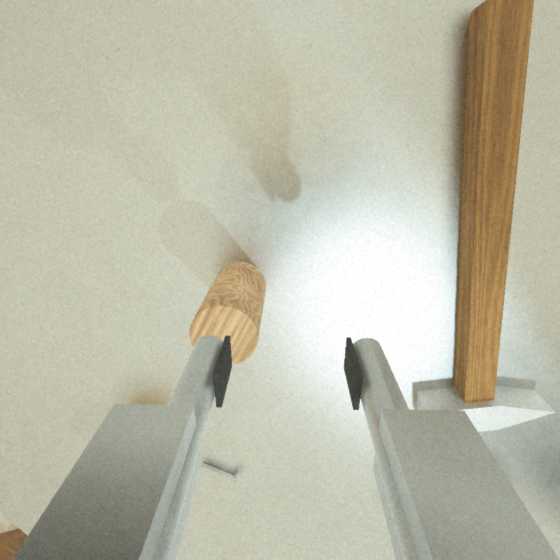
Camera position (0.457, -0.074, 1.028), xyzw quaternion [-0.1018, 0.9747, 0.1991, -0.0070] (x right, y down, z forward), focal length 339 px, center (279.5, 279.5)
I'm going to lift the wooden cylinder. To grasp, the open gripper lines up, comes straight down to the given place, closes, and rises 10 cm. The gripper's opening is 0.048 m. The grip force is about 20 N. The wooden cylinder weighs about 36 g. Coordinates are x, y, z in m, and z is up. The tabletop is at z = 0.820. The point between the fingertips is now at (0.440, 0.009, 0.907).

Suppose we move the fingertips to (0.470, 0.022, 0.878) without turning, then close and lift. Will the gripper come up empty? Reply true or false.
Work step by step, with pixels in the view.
Open fingertips: (179, 328) and (272, 329)
Their height above the table: 0.058 m
Way in: clear.
The fingers overlap it by 0.005 m from their tips.
Width at the pads: 0.034 m
Once gripped, the pads press on it head-on.
Weight: about 36 g
Center of mass: (233, 307), 0.002 m horizontally from the middle of where it's gripped
The pads can hold that.
Answer: false

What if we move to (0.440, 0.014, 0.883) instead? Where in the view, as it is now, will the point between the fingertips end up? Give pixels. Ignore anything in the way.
(285, 332)

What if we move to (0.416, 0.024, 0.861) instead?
(324, 334)

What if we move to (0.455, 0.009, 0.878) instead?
(259, 312)

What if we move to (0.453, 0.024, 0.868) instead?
(260, 327)
